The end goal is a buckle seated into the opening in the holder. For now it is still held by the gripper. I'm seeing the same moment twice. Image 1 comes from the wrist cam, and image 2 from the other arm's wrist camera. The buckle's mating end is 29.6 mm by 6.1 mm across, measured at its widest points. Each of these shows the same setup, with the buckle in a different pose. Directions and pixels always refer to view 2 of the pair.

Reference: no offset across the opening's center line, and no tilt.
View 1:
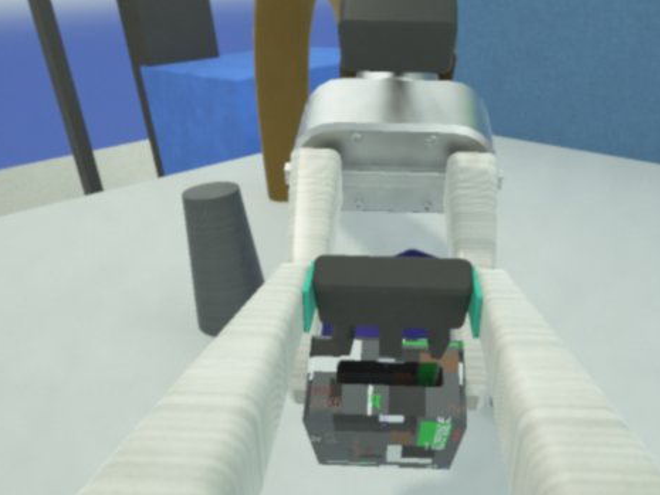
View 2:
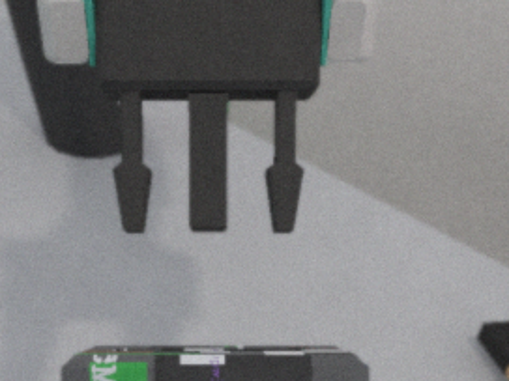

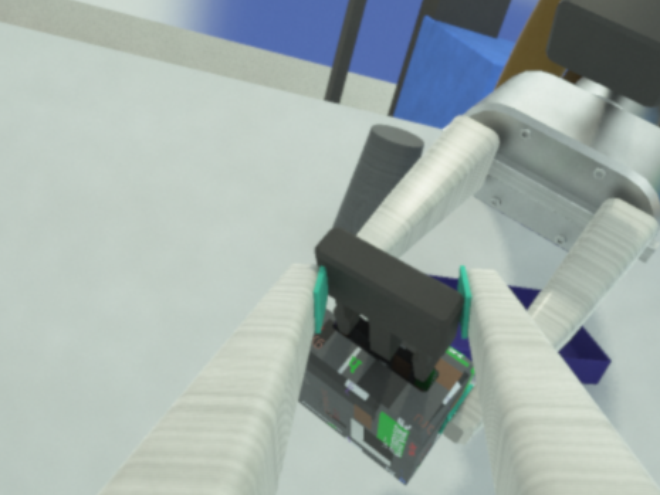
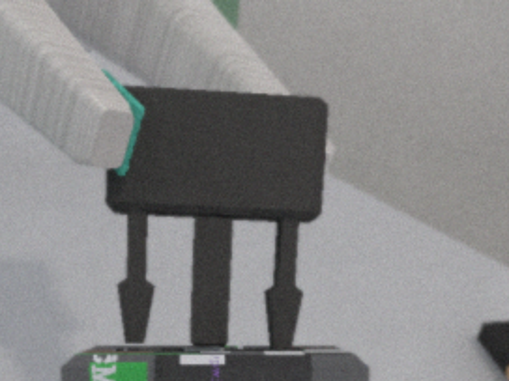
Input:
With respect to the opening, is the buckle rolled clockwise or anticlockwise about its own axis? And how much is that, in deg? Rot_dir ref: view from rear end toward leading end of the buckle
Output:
Anticlockwise, 3.3°

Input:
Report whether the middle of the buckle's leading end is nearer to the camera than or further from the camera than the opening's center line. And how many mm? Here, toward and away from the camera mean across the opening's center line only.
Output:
Nearer, 0.5 mm

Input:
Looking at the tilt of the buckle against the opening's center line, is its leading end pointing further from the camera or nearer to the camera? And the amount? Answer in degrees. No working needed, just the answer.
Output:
Nearer, 0.6°

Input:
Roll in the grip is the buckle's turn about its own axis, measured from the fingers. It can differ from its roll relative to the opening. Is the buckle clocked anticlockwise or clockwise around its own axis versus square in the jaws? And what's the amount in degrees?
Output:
Clockwise, 31.2°

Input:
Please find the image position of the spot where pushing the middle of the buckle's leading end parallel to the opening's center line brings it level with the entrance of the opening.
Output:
(208, 350)

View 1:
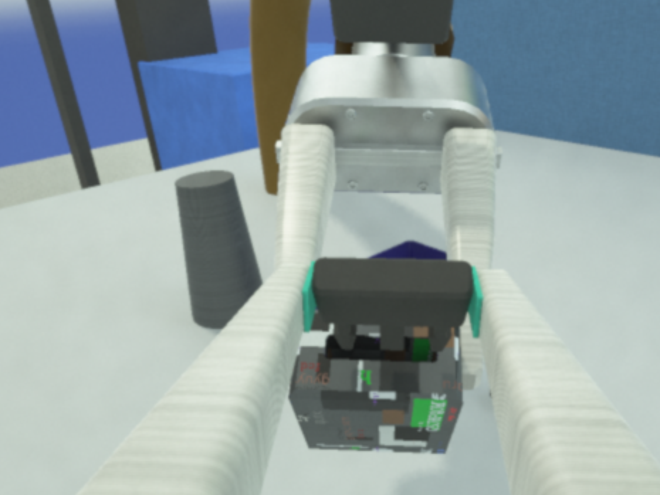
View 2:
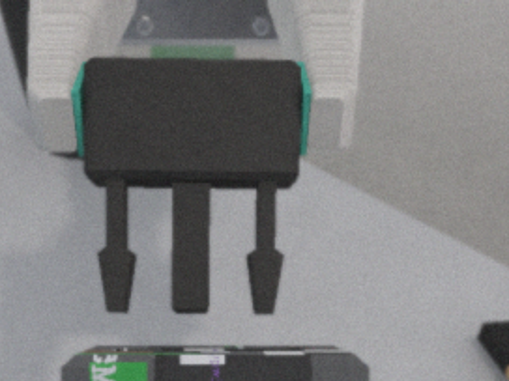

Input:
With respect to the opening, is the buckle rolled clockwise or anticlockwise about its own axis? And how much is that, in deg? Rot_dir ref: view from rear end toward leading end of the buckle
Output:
0.0°

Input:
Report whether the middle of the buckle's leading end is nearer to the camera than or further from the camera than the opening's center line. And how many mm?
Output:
Further, 0.1 mm

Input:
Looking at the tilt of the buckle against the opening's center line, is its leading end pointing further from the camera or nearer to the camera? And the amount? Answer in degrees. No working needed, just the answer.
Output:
Nearer, 4.2°

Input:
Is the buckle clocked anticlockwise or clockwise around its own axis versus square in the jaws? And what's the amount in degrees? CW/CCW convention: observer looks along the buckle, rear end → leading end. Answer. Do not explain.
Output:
0.0°

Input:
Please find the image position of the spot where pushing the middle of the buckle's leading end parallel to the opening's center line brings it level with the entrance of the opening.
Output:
(190, 349)

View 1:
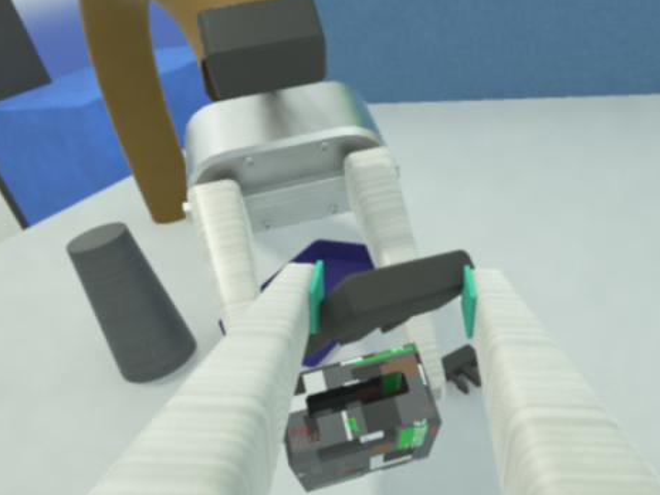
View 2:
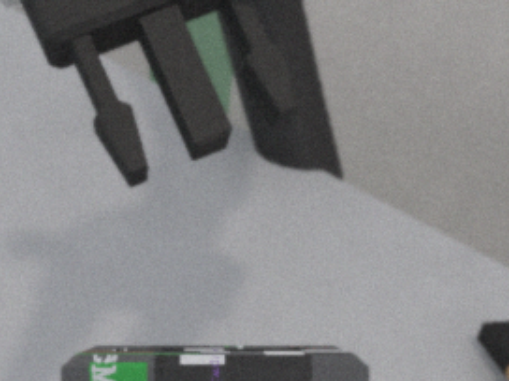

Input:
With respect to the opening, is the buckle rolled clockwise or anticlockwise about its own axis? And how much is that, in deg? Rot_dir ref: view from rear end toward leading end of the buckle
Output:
Anticlockwise, 9.1°

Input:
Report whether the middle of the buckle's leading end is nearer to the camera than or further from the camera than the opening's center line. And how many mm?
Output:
Nearer, 7.6 mm

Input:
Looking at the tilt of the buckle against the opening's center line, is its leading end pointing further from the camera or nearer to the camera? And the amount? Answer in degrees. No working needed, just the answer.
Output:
Nearer, 10.5°

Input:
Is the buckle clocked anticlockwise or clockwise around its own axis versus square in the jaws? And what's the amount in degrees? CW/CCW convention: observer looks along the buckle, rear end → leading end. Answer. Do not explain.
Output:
Anticlockwise, 26.3°

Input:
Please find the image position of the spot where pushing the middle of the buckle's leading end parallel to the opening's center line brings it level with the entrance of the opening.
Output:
(213, 353)

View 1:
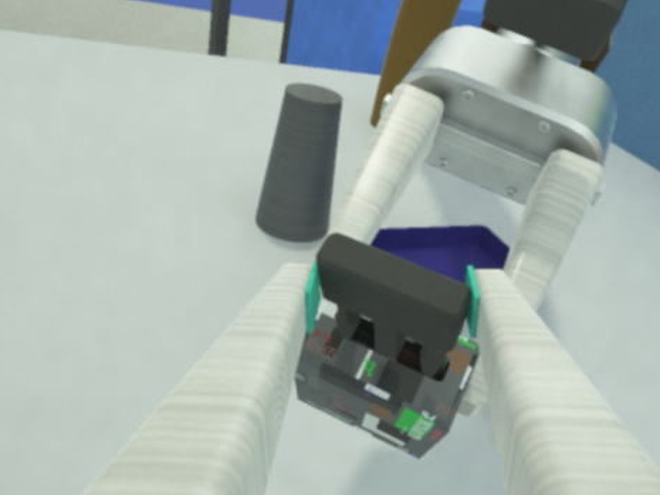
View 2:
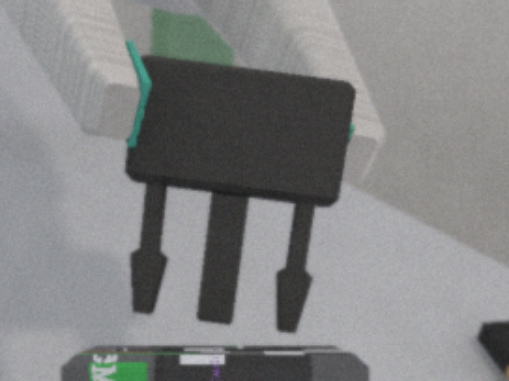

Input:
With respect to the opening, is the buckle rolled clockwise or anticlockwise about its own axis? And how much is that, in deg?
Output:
Clockwise, 1.7°

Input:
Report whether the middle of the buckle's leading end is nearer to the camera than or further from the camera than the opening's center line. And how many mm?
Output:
Further, 2.2 mm

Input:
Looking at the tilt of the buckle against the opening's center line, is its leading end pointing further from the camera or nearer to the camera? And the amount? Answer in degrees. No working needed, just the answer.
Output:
Further, 3.4°

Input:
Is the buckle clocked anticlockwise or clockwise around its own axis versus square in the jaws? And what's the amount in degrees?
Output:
Clockwise, 24.0°

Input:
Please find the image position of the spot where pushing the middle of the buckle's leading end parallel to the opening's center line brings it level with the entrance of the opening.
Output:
(214, 349)
